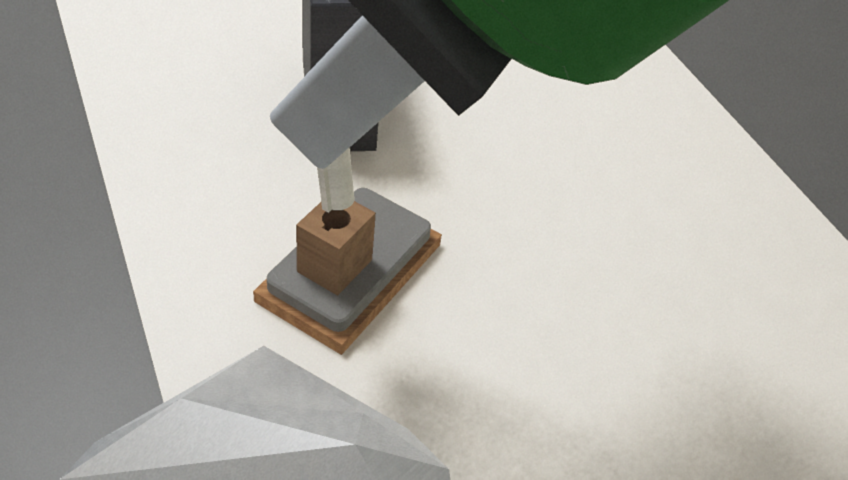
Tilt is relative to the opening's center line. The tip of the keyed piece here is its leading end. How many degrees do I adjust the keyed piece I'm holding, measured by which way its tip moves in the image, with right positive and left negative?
-6°
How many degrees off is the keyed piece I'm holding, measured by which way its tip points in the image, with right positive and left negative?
6°
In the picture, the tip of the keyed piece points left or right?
right
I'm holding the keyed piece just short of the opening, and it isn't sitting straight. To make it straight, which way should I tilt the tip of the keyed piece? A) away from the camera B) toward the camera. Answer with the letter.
A
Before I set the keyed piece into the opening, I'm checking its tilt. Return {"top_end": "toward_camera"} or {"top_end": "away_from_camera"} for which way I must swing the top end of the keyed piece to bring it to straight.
{"top_end": "toward_camera"}
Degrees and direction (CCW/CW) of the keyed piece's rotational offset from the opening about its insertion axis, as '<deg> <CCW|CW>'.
4 CW
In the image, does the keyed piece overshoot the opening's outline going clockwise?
Yes.
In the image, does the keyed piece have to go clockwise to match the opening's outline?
No.
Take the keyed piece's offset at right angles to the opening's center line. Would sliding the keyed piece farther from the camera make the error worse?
No
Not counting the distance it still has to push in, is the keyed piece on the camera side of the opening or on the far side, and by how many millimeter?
On the camera side, 13.6 mm.
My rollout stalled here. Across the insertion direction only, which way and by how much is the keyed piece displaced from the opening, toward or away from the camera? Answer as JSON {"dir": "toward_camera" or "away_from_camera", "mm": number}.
{"dir": "toward_camera", "mm": 13.6}
